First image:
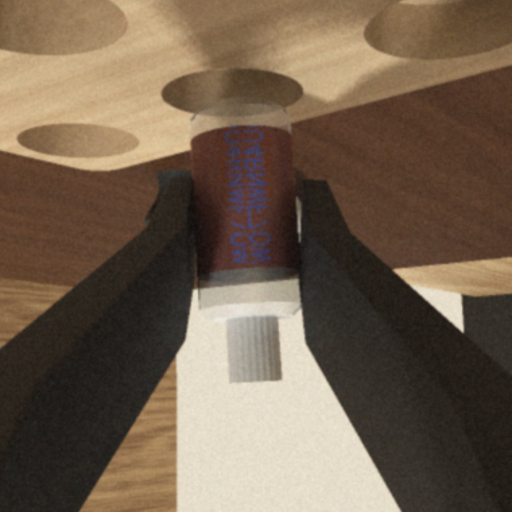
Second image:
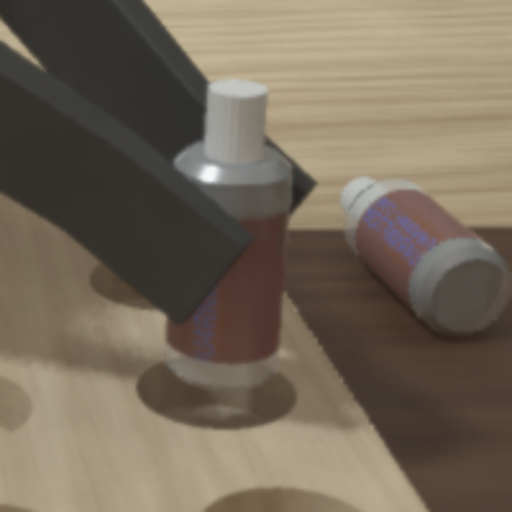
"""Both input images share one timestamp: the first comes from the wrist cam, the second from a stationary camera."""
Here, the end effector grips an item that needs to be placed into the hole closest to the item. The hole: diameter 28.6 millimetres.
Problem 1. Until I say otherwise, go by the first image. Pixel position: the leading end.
[238, 110]
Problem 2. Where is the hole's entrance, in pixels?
[232, 94]
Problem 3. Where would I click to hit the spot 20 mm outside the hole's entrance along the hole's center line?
[233, 191]
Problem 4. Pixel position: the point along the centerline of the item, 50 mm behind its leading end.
[254, 363]
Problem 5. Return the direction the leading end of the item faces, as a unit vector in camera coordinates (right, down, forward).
[-0.06, -0.98, 0.19]
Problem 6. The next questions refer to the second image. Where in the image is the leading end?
[219, 371]
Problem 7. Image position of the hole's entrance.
[215, 390]
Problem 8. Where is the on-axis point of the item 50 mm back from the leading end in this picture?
[236, 107]
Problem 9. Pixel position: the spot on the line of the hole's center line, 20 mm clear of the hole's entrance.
[219, 290]
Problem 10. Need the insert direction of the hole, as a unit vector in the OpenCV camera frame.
[0.04, 0.94, 0.34]
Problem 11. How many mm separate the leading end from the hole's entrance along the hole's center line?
3.4 mm
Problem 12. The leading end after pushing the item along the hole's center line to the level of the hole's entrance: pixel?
[219, 388]
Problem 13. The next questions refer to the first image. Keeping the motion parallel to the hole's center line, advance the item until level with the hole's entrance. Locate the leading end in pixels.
[238, 94]
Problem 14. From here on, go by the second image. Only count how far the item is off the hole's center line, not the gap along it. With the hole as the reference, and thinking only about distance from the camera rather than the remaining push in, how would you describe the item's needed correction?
Closer to the camera
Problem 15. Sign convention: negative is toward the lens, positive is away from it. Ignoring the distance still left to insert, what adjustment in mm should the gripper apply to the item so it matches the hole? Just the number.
-1.2
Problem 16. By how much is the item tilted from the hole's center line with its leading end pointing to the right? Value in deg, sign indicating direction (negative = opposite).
-1.3
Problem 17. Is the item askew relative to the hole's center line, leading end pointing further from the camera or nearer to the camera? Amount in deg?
Nearer, 2.0°
